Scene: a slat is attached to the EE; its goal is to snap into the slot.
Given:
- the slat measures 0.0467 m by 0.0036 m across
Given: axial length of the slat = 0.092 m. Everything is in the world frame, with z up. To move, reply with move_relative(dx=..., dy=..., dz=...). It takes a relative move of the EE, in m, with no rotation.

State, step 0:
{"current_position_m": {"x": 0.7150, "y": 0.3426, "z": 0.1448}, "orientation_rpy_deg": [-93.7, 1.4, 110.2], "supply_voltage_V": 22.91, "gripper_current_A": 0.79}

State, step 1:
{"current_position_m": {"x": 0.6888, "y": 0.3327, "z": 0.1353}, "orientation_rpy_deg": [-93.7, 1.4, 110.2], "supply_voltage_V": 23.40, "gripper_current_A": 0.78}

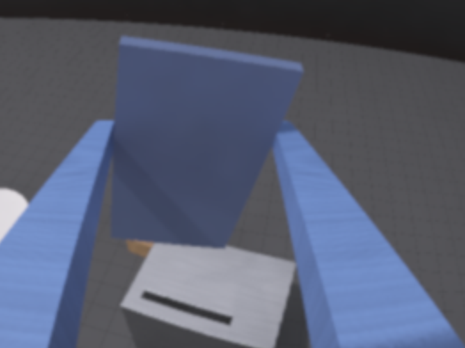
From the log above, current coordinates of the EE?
{"x": 0.6888, "y": 0.3327, "z": 0.1353}
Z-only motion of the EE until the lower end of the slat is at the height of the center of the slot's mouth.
move_relative(dx=0.0000, dy=0.0000, dz=-0.0556)
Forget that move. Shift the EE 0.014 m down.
move_relative(dx=0.0000, dy=0.0000, dz=-0.0140)
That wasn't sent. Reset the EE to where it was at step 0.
move_relative(dx=0.0262, dy=0.0099, dz=0.0095)
